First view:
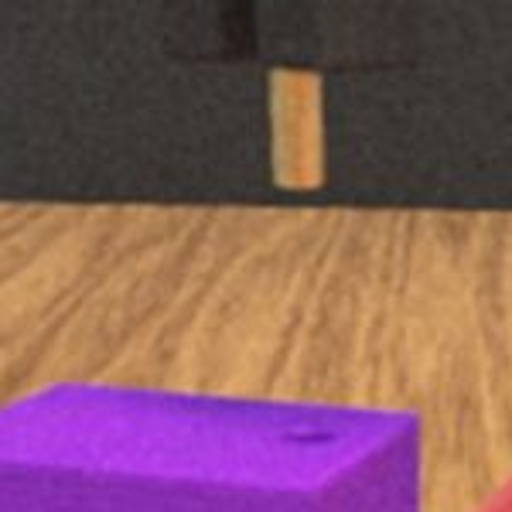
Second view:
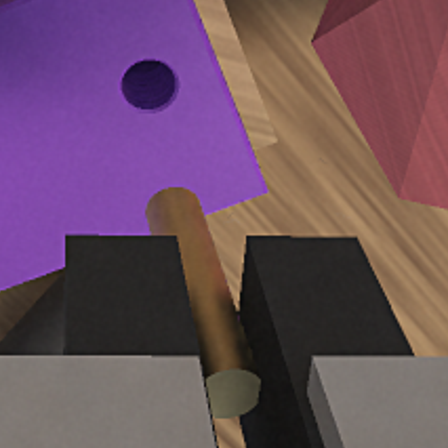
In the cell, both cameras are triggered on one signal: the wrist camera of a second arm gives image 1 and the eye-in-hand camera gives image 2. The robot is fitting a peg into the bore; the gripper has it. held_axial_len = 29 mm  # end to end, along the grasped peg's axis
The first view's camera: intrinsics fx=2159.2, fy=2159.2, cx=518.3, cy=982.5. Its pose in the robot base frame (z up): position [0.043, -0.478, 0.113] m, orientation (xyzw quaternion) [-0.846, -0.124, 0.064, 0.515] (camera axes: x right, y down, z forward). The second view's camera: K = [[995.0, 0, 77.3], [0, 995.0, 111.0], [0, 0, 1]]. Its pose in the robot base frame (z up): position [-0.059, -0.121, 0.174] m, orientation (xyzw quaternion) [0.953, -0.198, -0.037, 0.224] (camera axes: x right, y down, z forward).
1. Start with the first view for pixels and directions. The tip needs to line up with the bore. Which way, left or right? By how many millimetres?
0.1 mm right
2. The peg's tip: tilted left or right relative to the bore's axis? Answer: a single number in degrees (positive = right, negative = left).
0
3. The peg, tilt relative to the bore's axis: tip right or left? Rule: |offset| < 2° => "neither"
neither
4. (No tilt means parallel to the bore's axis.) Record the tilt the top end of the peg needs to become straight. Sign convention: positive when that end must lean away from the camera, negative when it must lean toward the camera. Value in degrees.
7°
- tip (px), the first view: [298, 182]
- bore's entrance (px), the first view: [305, 436]
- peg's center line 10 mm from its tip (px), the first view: [296, 105]
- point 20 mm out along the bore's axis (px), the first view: [302, 293]
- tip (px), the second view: [172, 209]
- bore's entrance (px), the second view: [148, 86]
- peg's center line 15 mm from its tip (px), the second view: [198, 294]
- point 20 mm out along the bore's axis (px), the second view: [161, 149]
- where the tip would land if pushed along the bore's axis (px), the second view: [148, 87]
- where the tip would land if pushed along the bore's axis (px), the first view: [305, 436]
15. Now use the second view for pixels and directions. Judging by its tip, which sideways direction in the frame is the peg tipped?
Left
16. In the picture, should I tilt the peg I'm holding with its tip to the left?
No
